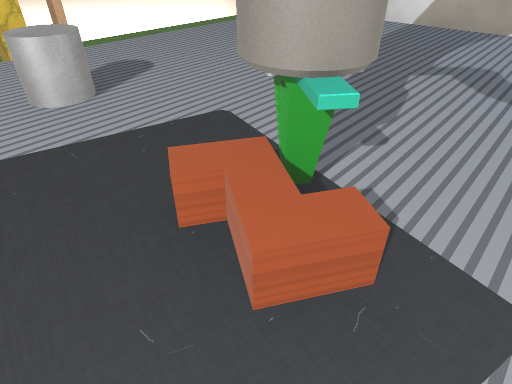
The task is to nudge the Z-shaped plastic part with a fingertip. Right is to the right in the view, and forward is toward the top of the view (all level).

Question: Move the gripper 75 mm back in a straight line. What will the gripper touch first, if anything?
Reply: The Z-shaped plastic part
